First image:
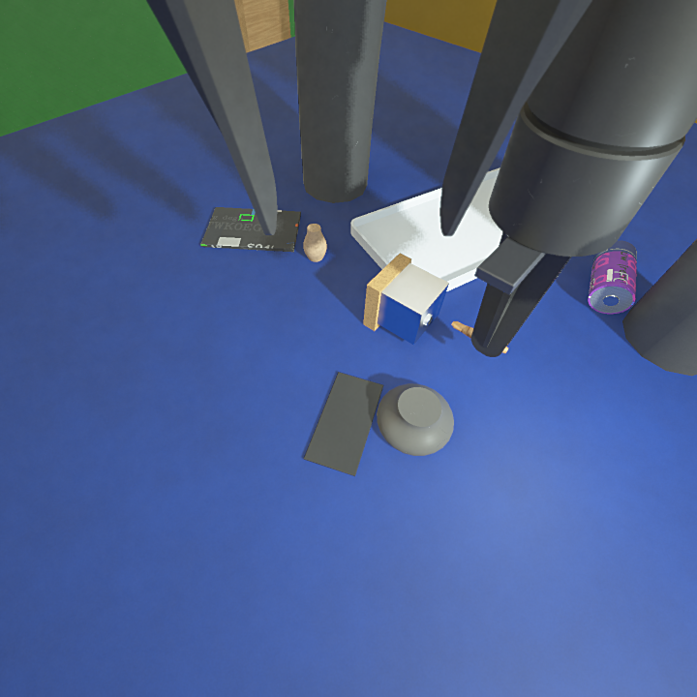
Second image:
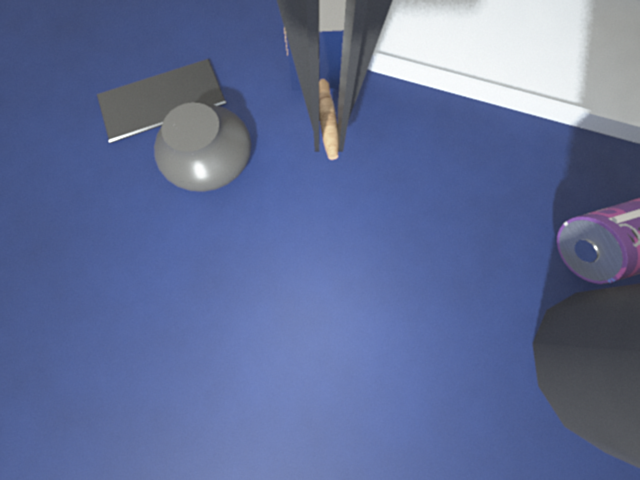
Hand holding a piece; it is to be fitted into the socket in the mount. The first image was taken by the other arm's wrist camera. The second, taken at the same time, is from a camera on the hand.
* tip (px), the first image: (452, 323)
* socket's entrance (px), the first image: (430, 320)
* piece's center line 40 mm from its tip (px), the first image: (504, 349)
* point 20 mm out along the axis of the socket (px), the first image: (453, 334)
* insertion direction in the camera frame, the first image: [-0.80, -0.51, 0.33]
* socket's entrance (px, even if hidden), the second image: (309, 63)
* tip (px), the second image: (322, 81)
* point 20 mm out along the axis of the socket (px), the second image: (312, 95)
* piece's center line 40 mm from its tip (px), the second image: (332, 152)
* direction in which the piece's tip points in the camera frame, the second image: [-0.11, -0.96, 0.27]
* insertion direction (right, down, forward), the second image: [-0.07, -0.96, 0.27]
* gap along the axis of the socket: 14.9 mm
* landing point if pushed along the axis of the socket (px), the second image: (320, 57)
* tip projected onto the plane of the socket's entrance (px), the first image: (434, 313)
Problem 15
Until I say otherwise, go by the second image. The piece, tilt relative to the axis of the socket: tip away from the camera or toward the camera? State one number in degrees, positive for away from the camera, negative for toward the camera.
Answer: 0
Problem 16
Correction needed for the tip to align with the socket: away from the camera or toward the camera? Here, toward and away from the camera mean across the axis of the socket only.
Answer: away
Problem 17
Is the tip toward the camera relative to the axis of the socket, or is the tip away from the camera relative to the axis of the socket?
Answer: toward
